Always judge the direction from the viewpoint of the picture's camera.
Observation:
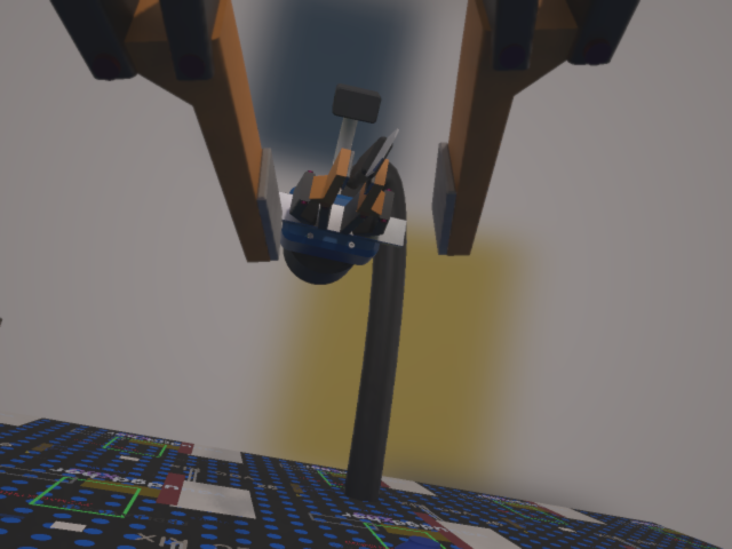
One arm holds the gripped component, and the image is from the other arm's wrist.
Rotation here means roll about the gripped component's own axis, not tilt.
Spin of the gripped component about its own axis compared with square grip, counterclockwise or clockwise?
clockwise

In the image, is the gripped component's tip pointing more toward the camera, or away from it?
toward
